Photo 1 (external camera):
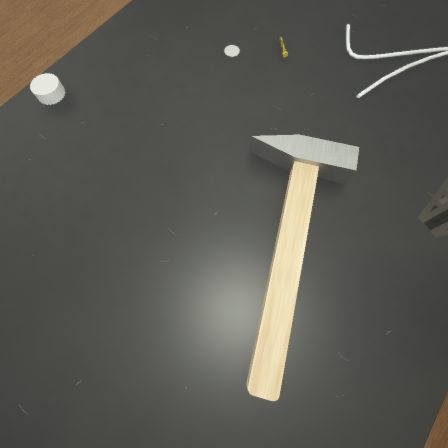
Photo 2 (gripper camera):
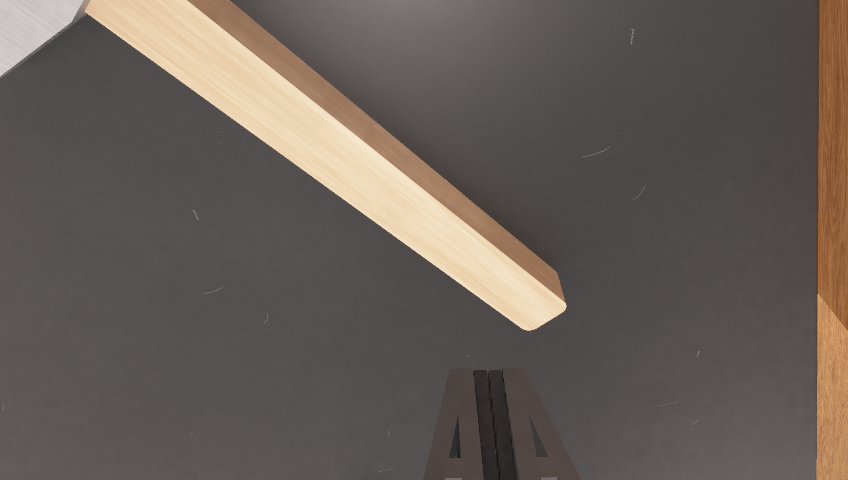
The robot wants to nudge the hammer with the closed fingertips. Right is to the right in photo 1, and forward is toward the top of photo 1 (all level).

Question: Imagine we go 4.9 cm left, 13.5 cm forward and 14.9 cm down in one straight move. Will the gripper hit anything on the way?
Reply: Yes.
